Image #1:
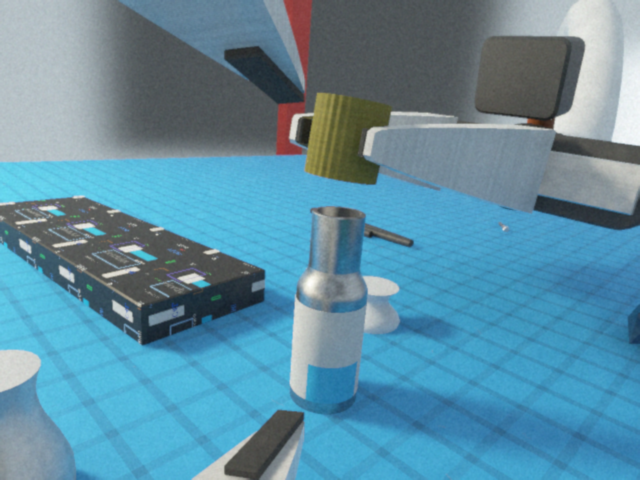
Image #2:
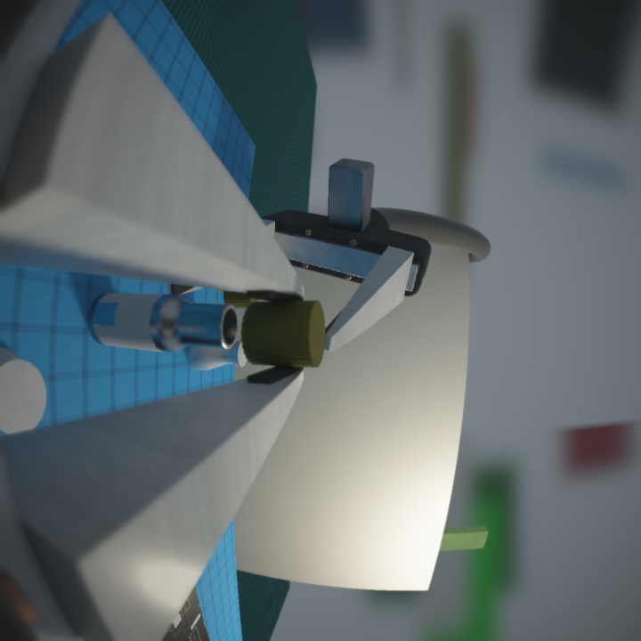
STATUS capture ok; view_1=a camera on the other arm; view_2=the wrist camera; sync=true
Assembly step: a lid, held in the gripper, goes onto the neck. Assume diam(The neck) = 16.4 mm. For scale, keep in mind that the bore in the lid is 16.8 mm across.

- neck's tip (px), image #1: [339, 211]
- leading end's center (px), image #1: [340, 177]
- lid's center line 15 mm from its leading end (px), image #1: [349, 126]
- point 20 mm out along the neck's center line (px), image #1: [345, 145]
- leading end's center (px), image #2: [255, 333]
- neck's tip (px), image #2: [230, 326]
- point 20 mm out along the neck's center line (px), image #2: [283, 329]
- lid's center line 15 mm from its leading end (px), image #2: [295, 333]
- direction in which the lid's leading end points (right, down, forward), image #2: [-0.97, 0.00, 0.25]
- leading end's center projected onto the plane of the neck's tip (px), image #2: [228, 331]
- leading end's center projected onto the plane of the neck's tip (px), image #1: [337, 210]

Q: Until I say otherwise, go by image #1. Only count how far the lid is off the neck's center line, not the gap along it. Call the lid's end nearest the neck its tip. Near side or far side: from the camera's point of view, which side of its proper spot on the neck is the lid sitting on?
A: Far side

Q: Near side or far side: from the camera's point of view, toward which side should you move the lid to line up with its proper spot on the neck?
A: Near side

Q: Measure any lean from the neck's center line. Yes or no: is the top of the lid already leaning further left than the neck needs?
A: no

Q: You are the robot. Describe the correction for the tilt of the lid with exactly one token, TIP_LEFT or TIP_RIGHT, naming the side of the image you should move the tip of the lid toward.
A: TIP_RIGHT

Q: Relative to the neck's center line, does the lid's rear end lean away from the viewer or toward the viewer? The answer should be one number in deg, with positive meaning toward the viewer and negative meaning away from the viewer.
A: -3

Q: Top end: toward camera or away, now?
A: away
